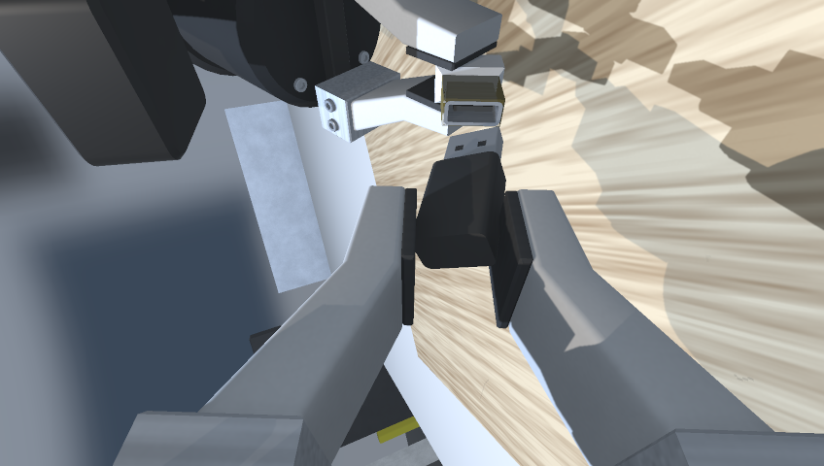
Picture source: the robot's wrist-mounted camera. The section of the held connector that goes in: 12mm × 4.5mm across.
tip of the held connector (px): (476, 138)
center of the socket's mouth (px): (472, 113)
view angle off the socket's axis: 30.6°
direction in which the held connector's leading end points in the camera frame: [0.23, -0.75, 0.62]
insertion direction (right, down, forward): [0.03, -0.73, 0.68]
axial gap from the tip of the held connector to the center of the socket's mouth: 7.5 mm
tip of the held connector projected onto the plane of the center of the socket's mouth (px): (473, 121)

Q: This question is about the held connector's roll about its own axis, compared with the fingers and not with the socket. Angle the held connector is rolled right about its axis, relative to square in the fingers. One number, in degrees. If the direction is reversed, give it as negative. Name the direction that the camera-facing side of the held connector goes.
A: -23.4

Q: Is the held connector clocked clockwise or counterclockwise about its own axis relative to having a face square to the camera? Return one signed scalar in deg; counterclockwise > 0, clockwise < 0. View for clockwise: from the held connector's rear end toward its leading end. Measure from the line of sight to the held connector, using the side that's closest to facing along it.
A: +25.4

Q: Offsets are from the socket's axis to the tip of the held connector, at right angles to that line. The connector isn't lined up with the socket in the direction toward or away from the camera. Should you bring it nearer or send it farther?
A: Nearer

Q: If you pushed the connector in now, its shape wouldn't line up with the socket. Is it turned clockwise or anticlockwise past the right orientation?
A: It's turned anticlockwise past it.
